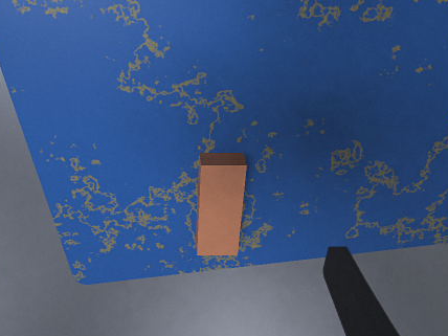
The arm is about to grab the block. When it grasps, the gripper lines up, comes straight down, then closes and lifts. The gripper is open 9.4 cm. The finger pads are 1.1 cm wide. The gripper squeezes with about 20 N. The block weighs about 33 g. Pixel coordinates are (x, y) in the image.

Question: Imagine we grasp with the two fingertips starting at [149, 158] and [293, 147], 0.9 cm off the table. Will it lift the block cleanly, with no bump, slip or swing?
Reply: No
